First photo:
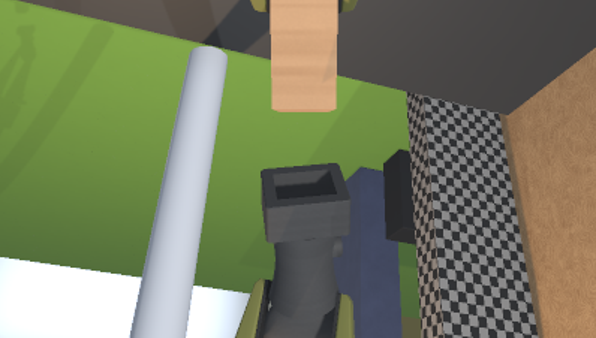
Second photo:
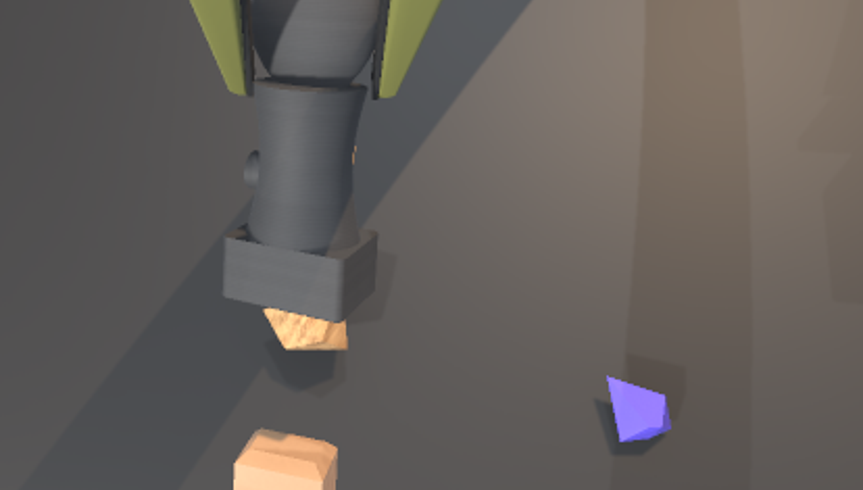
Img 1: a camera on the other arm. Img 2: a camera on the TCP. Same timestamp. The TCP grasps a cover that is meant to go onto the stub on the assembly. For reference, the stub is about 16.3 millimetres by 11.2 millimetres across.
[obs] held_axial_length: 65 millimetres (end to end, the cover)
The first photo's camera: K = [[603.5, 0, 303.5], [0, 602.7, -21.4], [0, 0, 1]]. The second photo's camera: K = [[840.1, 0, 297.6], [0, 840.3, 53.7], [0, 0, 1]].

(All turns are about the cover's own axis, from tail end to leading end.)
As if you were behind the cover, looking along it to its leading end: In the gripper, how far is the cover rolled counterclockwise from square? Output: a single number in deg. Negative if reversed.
-24
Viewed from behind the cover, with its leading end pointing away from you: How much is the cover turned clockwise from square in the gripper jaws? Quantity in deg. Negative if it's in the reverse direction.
24
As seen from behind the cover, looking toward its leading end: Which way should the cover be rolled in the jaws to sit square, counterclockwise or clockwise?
counterclockwise
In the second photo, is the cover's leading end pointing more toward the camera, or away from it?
away
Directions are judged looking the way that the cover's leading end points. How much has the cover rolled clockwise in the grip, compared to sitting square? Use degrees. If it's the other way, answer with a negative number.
24
